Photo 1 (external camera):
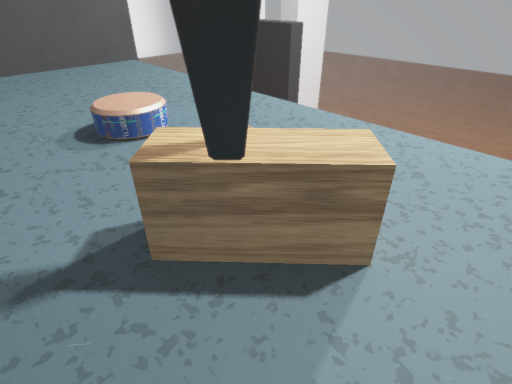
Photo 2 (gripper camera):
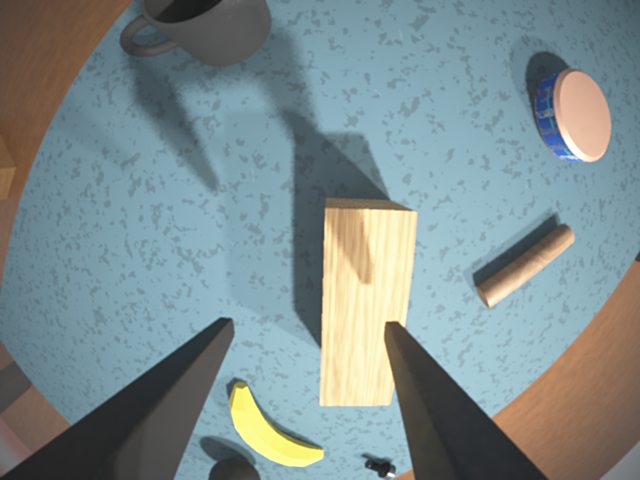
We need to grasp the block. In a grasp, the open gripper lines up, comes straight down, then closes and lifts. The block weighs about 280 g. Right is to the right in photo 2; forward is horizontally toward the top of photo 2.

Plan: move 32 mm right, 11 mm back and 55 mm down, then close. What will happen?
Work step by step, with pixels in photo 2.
Open fingertips: (305, 302) and (414, 301)
Their height above the table: 40 mm
Way in: clear.
The fingers overlap it by 29 mm from their tips.
Width at the pads: 49 mm
Once gripped, the pads press on it head-on.
Weight: about 280 g
Center of mass: (358, 300), 3 mm horizontally from the middle of where it's gripped
The pads can hold that.
Answer: It's held firmly, and lifts cleanly.

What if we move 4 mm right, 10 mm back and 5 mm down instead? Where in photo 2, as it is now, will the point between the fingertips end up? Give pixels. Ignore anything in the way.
(317, 341)

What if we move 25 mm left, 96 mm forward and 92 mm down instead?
(281, 146)
